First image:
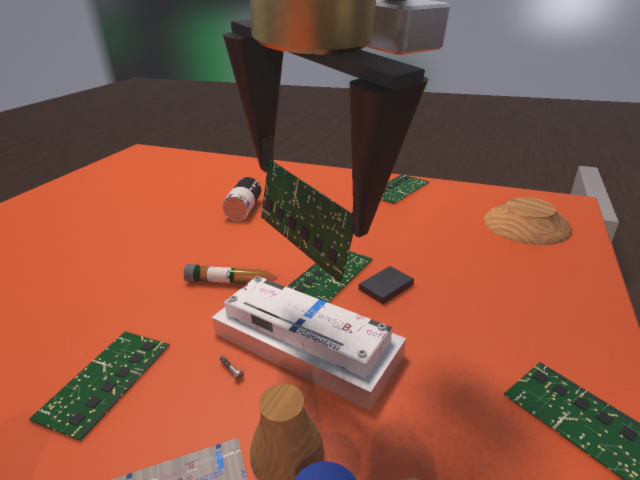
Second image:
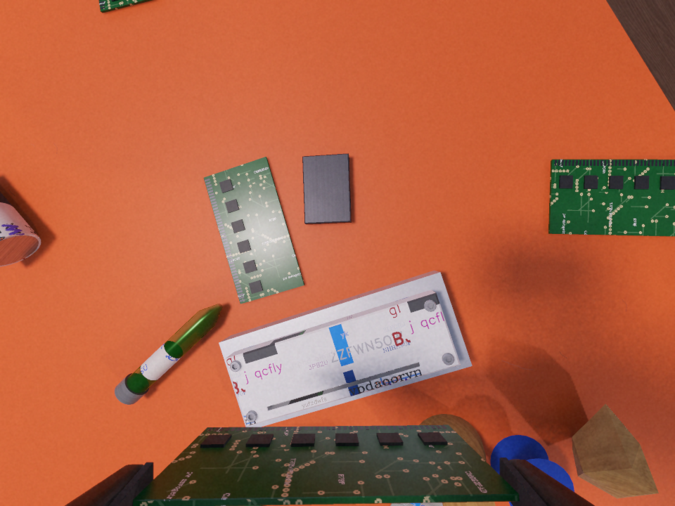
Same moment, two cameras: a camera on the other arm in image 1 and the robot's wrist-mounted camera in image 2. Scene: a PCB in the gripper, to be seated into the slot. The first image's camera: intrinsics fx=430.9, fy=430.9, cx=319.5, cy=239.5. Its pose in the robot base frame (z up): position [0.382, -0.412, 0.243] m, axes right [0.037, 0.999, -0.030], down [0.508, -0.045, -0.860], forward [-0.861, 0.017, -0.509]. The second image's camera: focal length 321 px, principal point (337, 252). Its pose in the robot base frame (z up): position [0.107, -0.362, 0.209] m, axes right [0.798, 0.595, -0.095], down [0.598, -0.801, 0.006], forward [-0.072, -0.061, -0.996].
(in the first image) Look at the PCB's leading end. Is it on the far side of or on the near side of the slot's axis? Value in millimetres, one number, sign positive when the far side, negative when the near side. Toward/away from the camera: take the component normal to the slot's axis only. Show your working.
The first image: leading end at (297, 246), slot at (290, 322)
The second image: leading end at (329, 428), slot at (341, 387)
Let g be the gap along the axis, d the offset away from the first image's camera, and s the offset to the right in the first image
s ≈ 8.9 mm
In the first image it looks 49.2 mm out along the axis: 0.75 g + 0.66 d - 0.01 s = 49.2
In the second image it looks -1.8 mm across the axis (right is positive): -0.92 d + 0.38 s = -1.8
Solving: g = 60.8 mm, d = 5.6 mm
So: 5.6
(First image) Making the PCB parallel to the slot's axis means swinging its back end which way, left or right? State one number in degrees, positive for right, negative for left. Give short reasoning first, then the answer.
Leading end at (297, 246)
30 mm back along its center line: (304, 207)
If it were straight, that would be at (294, 206)
The difference has a component of 10.0 px right
At about 1.57 px/mm, that's 10.0 / 1.57 = 6.4 mm
Its back end leans asin(6.4 / 30) = 12° that way, so its leading end points left
So: -12
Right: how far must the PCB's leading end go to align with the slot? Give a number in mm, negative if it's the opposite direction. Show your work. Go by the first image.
Leading end at (297, 246), slot at (290, 322)
Gap along the axis ≈ 60.5 mm
Pushed straight in, it lands at (302, 316)
Its miss has a component of 12.1 px right
Scale that way ≈ 1.36 px/mm
Offset = 12.1 / 1.36 = 8.9 mm
So: -8.9
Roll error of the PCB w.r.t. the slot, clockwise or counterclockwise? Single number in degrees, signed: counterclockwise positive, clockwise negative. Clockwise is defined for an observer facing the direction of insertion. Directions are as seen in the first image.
-18
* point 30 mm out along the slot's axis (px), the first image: (287, 289)
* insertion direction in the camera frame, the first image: [0.03, 0.86, 0.51]
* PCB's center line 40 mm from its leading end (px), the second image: (328, 488)
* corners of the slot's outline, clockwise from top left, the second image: (269, 406), (416, 363), (417, 367), (270, 410)
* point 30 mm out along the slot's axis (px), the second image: (336, 414)
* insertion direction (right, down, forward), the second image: [0.09, -0.01, 1.00]
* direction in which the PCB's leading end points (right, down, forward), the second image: [-0.02, 0.17, 0.99]
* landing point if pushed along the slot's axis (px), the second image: (342, 368)
